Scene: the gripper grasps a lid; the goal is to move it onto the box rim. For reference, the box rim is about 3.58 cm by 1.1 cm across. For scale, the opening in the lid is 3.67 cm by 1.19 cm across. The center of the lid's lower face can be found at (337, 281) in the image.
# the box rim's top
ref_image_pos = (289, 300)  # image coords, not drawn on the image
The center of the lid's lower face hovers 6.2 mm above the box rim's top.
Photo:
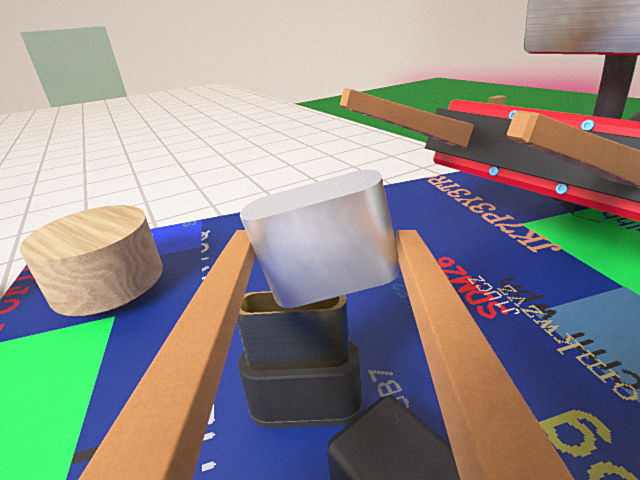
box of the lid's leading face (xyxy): [276, 257, 401, 307]
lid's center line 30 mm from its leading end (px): (310, 194)
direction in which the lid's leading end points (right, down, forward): [0.26, 0.84, 0.47]
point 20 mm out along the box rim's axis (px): (281, 246)
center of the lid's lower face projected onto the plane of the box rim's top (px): (338, 297)
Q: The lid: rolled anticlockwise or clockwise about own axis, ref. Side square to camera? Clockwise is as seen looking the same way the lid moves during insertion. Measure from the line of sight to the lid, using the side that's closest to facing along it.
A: clockwise
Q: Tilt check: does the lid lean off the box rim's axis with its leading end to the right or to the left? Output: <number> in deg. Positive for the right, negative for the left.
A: 10.7
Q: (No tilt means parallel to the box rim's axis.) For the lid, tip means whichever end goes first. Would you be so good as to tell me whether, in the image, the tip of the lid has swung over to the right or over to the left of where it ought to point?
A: It has swung 10.7° over to the right.
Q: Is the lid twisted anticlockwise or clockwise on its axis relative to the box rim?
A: anticlockwise
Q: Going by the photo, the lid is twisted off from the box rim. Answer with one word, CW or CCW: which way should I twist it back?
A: CW
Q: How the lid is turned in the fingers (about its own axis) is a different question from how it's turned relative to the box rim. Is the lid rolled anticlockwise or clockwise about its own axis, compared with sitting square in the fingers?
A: anticlockwise
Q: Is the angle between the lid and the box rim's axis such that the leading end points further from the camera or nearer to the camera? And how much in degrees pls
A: nearer, 1.3 degrees
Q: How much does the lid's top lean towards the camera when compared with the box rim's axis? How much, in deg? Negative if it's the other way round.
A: -1.3
